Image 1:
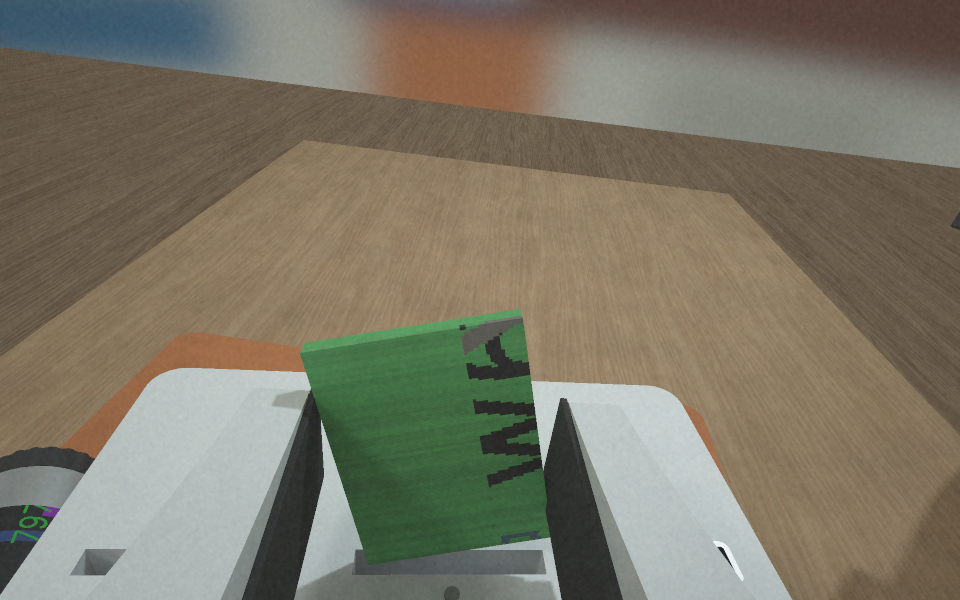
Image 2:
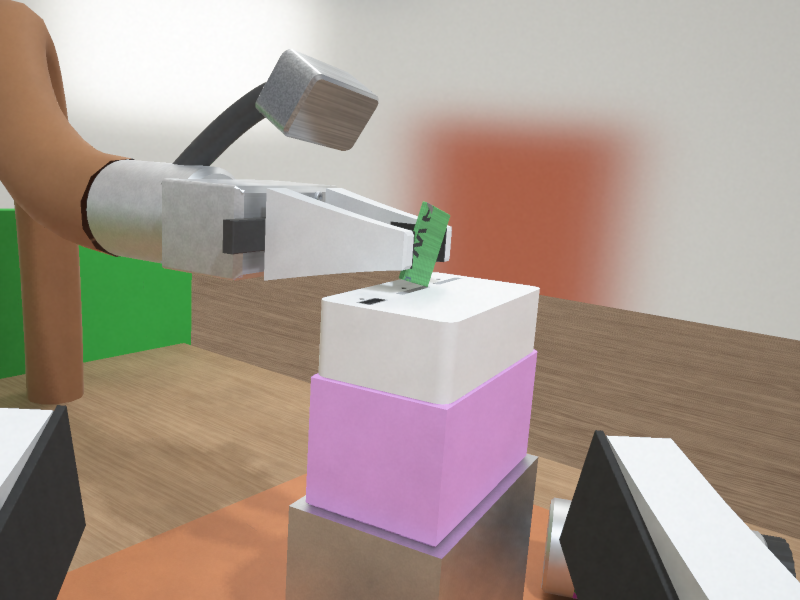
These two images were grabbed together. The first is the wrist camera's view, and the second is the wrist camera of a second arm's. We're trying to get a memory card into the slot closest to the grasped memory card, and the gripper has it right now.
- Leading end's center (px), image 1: (460, 545)
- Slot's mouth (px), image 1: (451, 561)
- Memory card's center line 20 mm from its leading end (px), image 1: (431, 420)
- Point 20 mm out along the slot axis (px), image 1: (464, 455)
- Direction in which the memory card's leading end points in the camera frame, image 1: [0.15, 0.91, 0.40]
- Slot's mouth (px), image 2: (413, 290)
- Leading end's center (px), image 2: (413, 282)
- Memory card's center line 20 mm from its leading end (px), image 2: (428, 236)
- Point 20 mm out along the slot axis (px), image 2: (417, 241)
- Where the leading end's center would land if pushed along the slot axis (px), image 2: (413, 290)
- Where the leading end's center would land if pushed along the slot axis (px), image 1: (458, 560)
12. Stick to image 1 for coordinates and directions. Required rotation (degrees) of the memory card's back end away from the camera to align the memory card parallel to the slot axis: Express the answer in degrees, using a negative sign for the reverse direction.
-6
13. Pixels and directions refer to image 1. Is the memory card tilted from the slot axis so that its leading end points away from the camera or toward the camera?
Toward
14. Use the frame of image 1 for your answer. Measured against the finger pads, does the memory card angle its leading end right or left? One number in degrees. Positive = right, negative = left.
14
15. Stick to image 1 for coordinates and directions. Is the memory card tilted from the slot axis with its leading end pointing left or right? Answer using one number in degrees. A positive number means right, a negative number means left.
15
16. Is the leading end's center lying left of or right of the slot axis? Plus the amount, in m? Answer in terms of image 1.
0.0009 m right
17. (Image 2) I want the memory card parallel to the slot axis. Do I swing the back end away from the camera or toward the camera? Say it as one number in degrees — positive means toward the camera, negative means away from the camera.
9
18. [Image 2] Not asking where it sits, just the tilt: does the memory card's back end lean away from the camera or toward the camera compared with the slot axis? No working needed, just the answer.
Away
